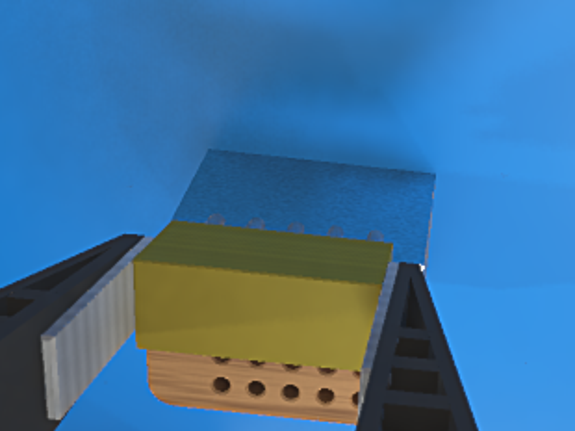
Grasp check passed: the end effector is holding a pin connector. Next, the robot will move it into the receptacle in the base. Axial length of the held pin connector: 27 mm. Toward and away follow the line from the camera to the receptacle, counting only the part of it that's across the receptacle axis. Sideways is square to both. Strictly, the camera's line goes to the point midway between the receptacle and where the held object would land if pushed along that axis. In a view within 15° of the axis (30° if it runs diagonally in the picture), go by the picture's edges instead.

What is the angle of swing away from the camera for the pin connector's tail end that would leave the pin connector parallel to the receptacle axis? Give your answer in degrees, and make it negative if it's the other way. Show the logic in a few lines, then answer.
Leading end at (295, 246)
20 mm back along its center line: (267, 297)
If it were straight, that would be at (267, 297)
The difference has a component of 0.0 px away from the camera
At about 4.97 px/mm, that's 0.0 / 4.97 = 0.0 mm
Its tail end leans asin(0.0 / 20) = 0° that way
=> 0
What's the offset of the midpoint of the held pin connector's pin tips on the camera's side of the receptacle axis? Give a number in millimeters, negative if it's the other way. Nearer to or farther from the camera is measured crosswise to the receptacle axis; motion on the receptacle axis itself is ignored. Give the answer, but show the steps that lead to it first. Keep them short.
Leading end at (295, 246), receptacle at (291, 378)
Gap along the axis ≈ 7.0 mm
Pushed straight in, it lands at (304, 231)
Its miss has a component of 139.8 px toward the camera
Scale that way ≈ 3.97 px/mm
Offset = 139.8 / 3.97 = 35.2 mm
=> 35.2
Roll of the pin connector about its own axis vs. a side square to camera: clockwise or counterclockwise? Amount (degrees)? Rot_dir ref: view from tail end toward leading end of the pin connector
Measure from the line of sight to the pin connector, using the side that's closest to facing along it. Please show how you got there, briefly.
Across its leading end, its midline runs from (210, 237) to (381, 255)
Square to the camera, that would run from (217, 206) to (372, 285)
So it's rolled about 24° counterclockwise
=> Counterclockwise, 24°
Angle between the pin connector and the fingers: 0°
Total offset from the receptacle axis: 36.8 mm
